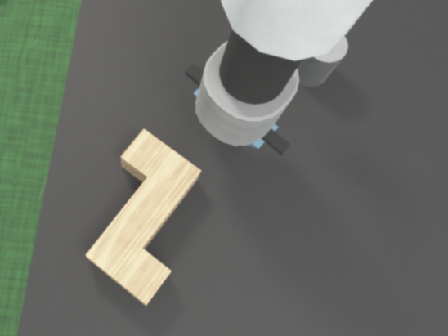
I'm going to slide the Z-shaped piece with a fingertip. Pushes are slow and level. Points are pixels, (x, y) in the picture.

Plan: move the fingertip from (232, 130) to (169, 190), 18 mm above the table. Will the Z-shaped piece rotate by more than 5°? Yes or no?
No
